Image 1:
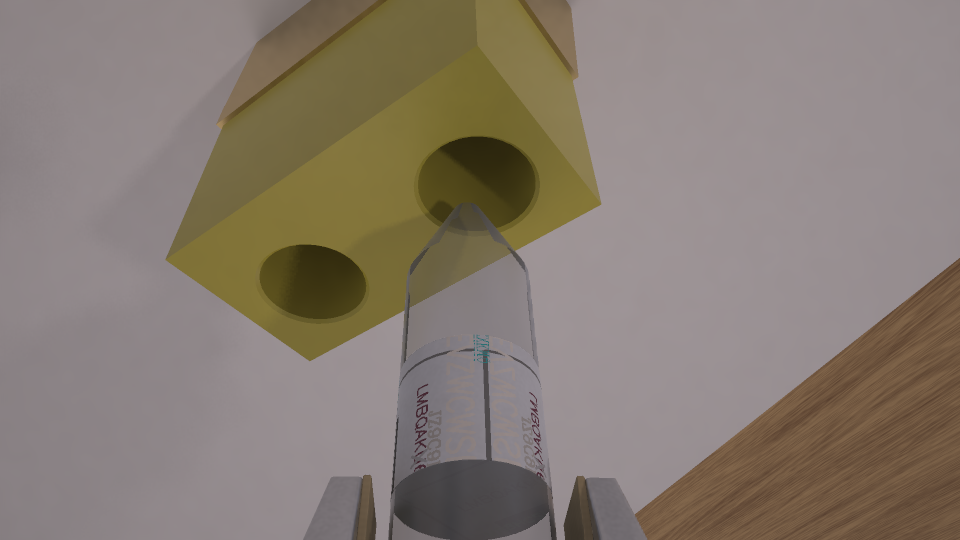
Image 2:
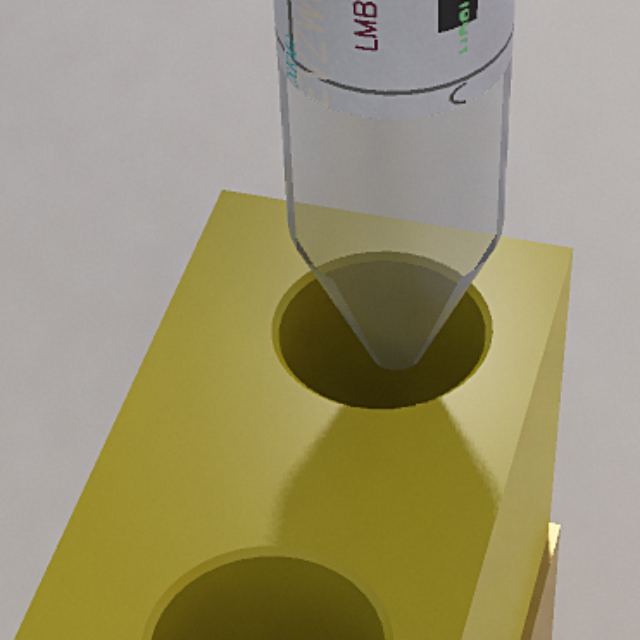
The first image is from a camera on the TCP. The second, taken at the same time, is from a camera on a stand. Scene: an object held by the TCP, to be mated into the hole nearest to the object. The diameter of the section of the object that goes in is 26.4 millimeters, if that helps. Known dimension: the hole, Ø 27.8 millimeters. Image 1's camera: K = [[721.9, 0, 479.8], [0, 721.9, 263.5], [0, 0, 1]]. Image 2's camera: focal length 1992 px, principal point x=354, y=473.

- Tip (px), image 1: x=467, y=213
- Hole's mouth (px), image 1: x=476, y=188
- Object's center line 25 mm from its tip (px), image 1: x=468, y=287
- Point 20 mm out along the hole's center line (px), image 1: x=478, y=245
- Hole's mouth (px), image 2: x=382, y=327
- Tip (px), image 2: x=396, y=352
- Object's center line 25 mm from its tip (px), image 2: x=395, y=209
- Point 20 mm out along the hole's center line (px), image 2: x=380, y=215
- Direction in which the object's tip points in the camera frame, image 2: [0.02, 0.65, 0.76]
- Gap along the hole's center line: 2 mm
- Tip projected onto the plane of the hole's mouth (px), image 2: x=396, y=360
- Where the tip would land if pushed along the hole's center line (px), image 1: x=466, y=208
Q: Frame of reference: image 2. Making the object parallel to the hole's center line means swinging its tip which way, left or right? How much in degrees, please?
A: 0 deg
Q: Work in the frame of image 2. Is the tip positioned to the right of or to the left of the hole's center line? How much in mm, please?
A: 2 mm right
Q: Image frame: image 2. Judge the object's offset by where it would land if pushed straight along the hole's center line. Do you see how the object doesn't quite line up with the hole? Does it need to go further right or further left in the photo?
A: It needs to go further left.
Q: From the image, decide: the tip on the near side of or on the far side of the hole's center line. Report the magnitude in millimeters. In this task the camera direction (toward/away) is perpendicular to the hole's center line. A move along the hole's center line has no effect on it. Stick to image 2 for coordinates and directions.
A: 6 mm to the near side
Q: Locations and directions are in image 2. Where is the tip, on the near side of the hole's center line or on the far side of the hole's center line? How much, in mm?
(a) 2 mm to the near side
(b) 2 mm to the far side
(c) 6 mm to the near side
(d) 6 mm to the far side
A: c
